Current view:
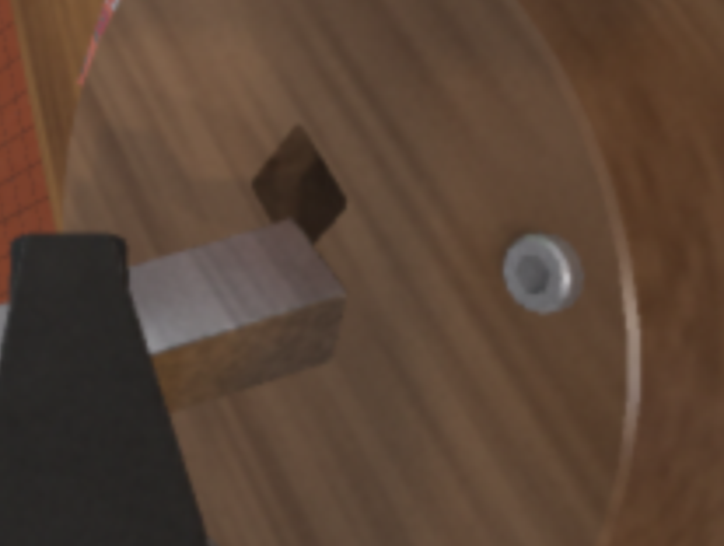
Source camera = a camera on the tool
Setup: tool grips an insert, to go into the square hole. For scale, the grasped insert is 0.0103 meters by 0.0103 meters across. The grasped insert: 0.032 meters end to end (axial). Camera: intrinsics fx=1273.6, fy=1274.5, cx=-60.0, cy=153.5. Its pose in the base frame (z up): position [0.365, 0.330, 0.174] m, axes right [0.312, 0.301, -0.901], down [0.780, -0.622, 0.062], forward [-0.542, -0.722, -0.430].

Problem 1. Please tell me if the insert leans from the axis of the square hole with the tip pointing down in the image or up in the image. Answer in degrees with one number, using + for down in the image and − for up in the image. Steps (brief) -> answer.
Tip at (315, 288)
10 mm back along its center line: (219, 318)
If it were straight, that would be at (230, 300)
The difference has a component of 17.7 px down in the image
At about 10.93 px/mm, that's 17.7 / 10.93 = 1.6 mm
Its tail end leans asin(1.6 / 10) = 9° that way, so its tip points up in the image
Final answer: -9
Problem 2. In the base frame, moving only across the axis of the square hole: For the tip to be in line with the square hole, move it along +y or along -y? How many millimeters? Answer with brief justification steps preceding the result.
Move down in the image ≈ -9.8 mm, along [0.86, -0.51, 0.00]
Move farther from the camera ≈ 14.9 mm, along [-0.51, -0.86, 0.00]
y: -9.8 × -0.51 + 14.9 × -0.86 = -7.8 mm
Final answer: -y, 7.8 mm
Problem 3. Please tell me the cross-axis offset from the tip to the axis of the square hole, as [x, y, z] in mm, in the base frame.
[-16.0, -7.8, 0.0]
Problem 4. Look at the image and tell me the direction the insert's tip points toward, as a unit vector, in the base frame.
[-0.01, 0.31, -0.95]
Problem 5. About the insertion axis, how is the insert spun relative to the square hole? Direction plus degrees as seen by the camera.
CCW 12°
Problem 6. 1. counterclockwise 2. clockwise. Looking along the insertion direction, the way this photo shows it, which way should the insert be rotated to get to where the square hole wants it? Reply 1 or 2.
2
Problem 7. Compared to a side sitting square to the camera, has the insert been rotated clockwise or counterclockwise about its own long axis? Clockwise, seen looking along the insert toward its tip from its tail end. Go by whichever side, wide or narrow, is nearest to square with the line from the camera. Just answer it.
Counterclockwise
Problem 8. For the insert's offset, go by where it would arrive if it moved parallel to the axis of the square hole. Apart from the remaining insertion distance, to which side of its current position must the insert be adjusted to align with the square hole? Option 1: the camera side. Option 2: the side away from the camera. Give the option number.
2
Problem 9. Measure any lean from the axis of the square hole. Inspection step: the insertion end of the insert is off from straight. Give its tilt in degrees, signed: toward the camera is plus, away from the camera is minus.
15°
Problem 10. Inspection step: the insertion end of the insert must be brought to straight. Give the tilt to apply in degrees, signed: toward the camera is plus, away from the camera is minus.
-15°
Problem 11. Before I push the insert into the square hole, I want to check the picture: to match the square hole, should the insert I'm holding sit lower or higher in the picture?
higher
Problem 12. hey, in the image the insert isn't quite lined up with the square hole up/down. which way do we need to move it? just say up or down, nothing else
up
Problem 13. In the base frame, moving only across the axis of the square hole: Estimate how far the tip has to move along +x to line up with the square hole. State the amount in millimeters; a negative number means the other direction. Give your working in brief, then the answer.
Move down in the image ≈ -9.8 mm, along [0.86, -0.51, 0.00]
Move farther from the camera ≈ 14.9 mm, along [-0.51, -0.86, 0.00]
x: -9.8 × 0.86 + 14.9 × -0.51 = -16.0 mm
Final answer: -16.0
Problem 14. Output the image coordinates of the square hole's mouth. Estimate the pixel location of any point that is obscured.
(297, 193)
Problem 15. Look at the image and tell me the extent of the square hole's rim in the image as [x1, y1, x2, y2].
[249, 119, 350, 265]
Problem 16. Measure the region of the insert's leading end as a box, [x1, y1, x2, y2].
[284, 222, 348, 354]
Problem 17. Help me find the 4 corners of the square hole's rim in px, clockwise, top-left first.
(299, 119), (350, 204), (295, 265), (249, 183)
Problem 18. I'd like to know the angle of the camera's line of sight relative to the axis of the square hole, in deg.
49 degrees
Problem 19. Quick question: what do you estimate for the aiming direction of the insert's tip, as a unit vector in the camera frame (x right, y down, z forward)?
[0.95, -0.26, 0.19]
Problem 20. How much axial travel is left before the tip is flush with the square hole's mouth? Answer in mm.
12.4 mm
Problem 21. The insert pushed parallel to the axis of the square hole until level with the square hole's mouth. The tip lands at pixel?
(411, 275)
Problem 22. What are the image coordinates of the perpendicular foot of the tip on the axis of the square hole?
(206, 202)
